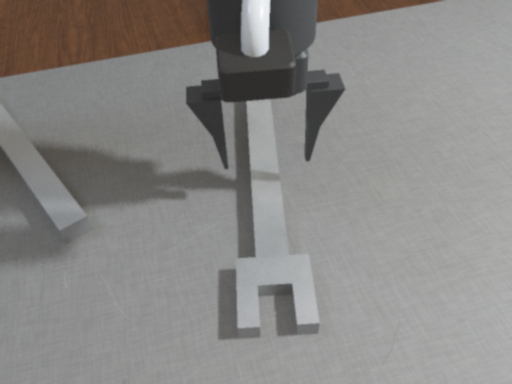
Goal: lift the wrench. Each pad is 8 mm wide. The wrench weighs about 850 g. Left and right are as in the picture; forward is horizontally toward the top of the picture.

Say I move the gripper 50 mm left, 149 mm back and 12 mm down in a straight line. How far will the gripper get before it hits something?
All the way
